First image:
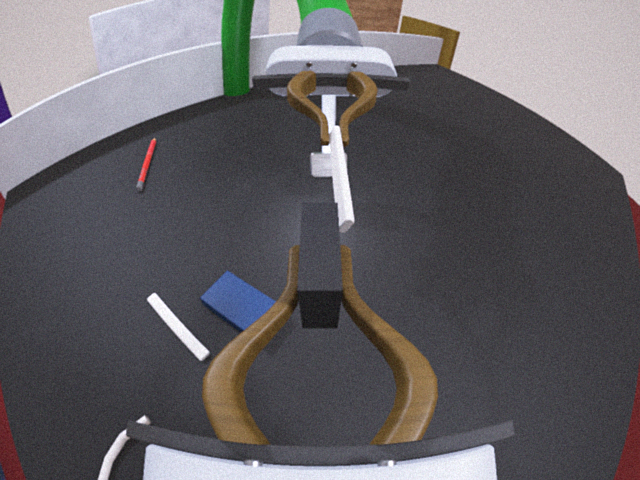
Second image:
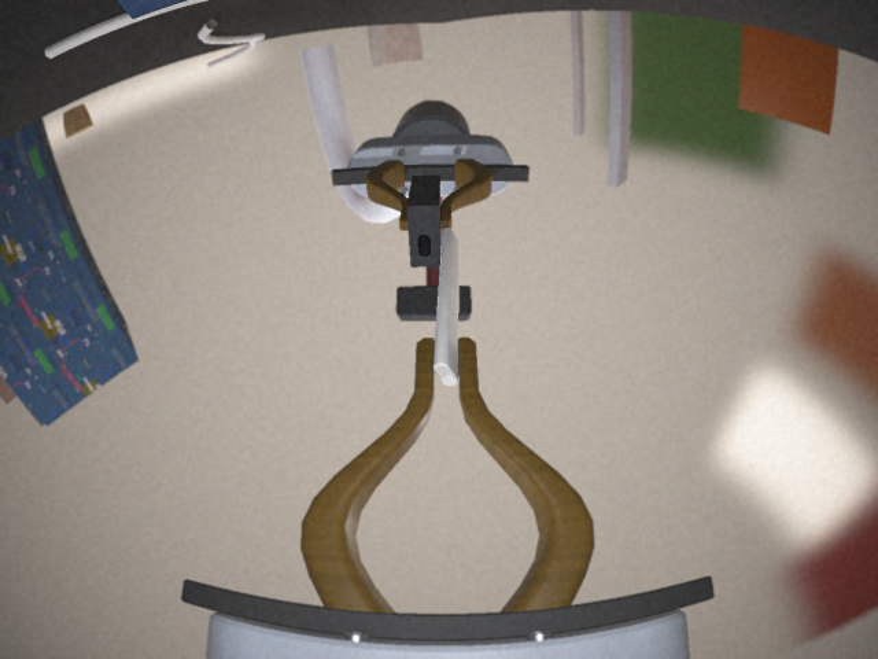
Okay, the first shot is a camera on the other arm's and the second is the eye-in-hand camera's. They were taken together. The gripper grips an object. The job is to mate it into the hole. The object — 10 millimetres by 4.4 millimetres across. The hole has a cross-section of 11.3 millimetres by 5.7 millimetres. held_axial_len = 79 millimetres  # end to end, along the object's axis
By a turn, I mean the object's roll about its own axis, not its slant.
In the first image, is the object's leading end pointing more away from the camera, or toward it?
Toward

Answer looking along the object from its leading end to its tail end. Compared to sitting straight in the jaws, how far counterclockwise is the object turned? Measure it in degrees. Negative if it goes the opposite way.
-26.5
